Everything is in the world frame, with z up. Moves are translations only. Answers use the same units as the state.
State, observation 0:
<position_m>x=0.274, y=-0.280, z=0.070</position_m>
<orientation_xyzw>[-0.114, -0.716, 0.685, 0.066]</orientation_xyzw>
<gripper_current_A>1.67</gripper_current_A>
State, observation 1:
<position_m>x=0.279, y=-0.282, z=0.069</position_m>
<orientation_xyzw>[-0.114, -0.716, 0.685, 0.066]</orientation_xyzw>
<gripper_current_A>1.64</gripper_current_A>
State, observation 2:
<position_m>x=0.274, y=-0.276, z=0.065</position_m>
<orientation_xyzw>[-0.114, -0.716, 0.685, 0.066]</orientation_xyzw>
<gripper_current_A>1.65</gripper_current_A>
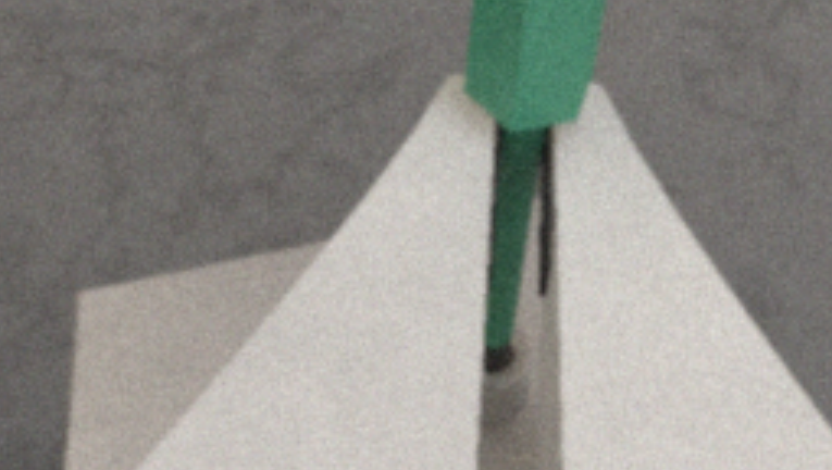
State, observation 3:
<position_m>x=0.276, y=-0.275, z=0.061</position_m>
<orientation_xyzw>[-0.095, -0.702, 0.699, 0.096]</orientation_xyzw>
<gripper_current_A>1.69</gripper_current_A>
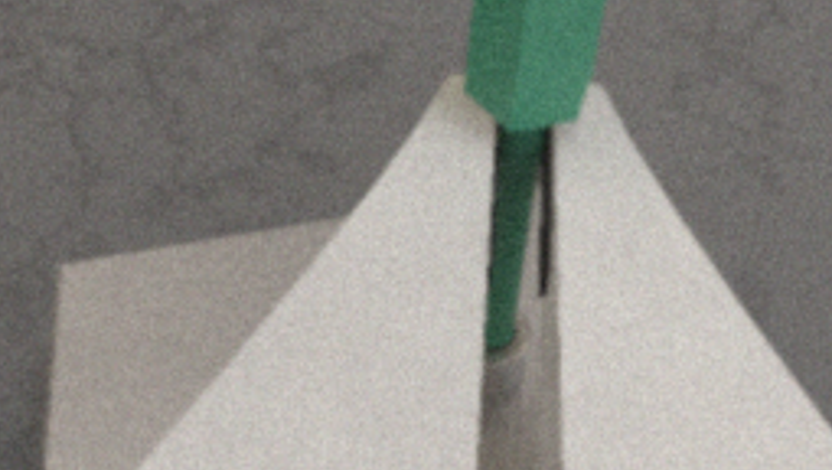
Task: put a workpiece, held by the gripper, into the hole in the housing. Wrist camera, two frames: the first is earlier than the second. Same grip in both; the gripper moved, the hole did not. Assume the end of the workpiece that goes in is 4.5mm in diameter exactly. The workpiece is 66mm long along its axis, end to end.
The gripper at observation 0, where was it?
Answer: x=0.274, y=-0.280, z=0.070
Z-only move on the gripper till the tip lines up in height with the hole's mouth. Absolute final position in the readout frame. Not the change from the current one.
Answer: x=0.276, y=-0.275, z=0.061
